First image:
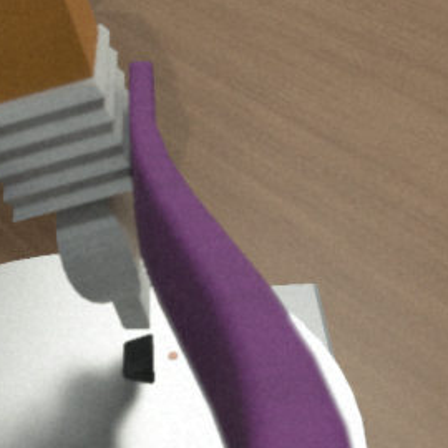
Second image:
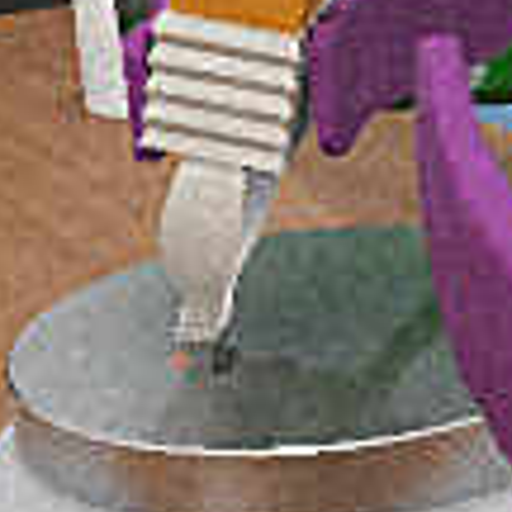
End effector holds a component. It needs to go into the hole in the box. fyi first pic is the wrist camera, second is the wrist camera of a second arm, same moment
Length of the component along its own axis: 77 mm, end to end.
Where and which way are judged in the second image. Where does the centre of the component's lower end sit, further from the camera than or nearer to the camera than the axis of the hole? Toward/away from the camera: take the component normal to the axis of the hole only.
Nearer
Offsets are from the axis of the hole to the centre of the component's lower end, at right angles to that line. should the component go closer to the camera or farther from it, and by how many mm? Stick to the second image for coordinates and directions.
farther from the camera, 3 mm
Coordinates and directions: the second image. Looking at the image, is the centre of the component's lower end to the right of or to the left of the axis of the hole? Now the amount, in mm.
Left, 1 mm
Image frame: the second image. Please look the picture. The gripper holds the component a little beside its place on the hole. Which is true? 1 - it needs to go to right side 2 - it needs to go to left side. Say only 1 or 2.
1
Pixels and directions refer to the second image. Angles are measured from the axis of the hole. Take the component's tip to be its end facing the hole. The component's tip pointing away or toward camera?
away
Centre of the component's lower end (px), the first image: [137, 311]
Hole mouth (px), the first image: [138, 358]
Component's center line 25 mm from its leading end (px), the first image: [85, 179]
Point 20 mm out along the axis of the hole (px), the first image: [131, 257]
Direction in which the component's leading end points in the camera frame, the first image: [0.27, 0.85, 0.45]
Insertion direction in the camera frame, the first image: [0.02, 0.85, 0.52]
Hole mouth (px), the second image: [218, 361]
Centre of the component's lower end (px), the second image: [205, 325]
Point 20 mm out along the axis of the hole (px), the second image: [201, 217]
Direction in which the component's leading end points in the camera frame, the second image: [-0.15, 0.92, 0.36]
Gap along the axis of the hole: 6 mm
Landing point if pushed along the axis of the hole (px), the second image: [211, 372]
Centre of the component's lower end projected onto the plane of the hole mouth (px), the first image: [139, 342]
